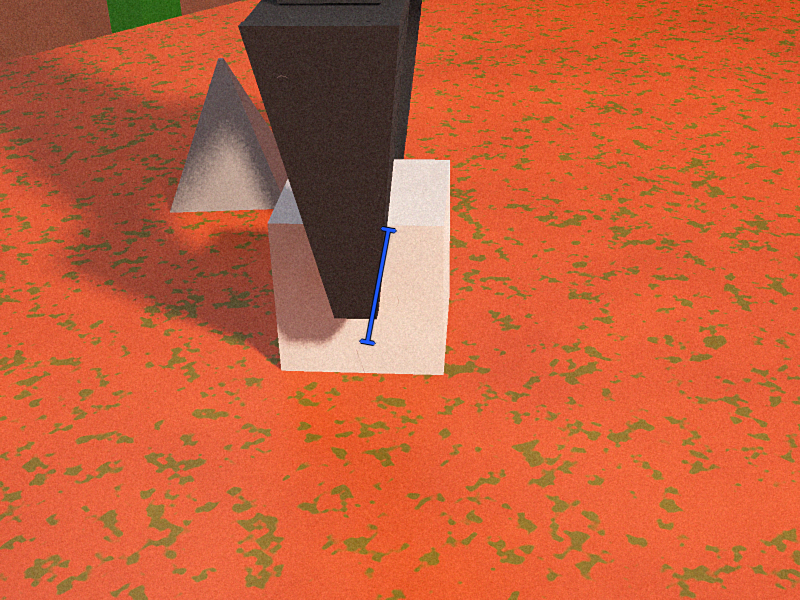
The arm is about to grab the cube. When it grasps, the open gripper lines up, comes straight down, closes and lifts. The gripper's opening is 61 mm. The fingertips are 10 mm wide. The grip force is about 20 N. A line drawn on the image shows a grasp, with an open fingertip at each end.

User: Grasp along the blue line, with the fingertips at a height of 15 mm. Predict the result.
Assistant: It's held firmly, and lifts cleanly.

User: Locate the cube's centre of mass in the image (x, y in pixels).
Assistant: (367, 262)
